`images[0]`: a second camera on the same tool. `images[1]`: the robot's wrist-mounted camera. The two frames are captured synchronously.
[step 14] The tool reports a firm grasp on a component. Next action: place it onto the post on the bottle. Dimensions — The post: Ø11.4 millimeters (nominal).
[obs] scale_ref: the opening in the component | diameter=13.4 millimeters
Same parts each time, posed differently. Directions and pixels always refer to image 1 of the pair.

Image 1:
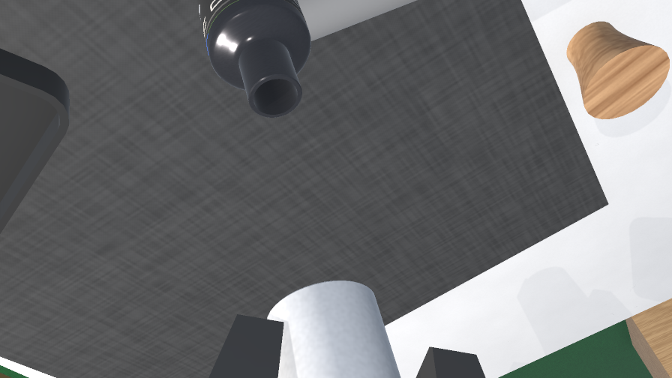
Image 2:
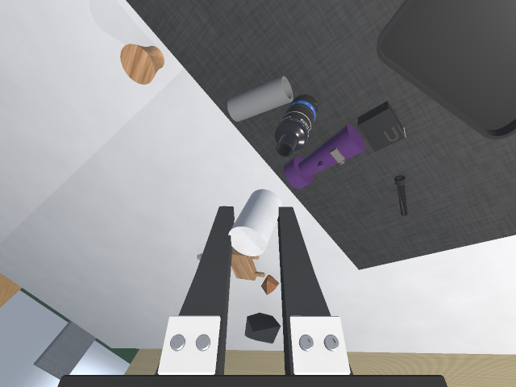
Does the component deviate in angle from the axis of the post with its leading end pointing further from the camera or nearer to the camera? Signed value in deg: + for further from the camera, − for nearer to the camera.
-3.9

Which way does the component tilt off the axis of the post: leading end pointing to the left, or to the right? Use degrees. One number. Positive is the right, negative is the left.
1.4

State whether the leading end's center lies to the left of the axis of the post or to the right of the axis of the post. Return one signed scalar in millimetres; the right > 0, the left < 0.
-3

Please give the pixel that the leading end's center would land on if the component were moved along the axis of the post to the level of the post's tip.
x=260, y=97

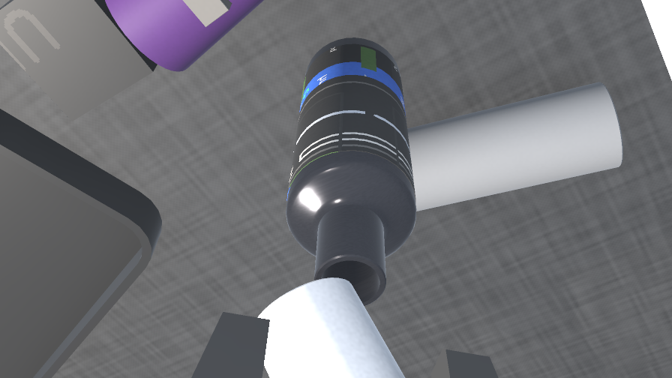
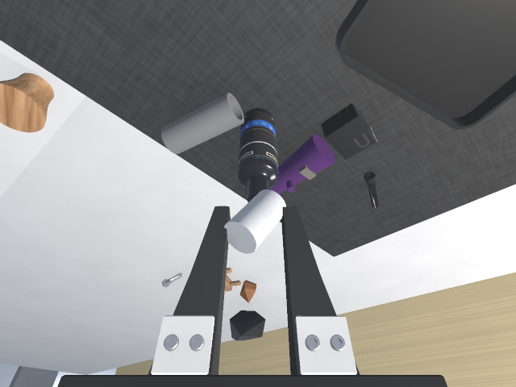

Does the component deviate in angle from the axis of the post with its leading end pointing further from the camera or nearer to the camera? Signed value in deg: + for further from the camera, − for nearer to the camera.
-18.6

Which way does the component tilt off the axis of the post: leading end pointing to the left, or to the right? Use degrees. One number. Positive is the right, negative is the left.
-29.0

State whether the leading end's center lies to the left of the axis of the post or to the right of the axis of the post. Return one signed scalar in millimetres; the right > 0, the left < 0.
-7

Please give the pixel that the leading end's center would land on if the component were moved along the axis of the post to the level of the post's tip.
x=304, y=289
